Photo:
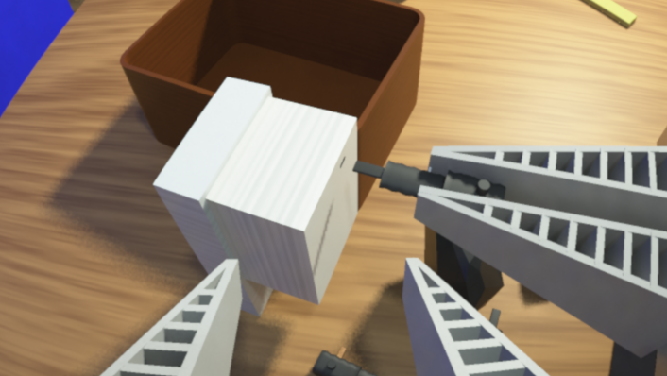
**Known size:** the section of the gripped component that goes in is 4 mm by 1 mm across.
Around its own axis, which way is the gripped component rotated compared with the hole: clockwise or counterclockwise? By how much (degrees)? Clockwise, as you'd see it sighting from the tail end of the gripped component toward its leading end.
Unclear from this view: somewhere between 25° clockwise and 10° counterclockwise. I'd look again from closer, or from another side.
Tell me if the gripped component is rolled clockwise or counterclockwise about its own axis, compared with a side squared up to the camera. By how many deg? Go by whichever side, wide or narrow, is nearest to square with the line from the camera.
Unclear from this view: probably between 41° clockwise and 6° clockwise. A closer look or another angle would help.
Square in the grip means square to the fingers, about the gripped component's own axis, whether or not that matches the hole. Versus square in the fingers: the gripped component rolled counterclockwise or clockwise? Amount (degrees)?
Hard to tell from this view: somewhere between 20° clockwise and 15° counterclockwise. I'd look again from closer, or from another side.
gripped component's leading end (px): (354, 165)
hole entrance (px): (342, 162)
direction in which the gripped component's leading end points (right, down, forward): [-0.93, -0.26, 0.27]
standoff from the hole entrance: 3.8 mm
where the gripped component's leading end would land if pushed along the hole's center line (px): (342, 162)
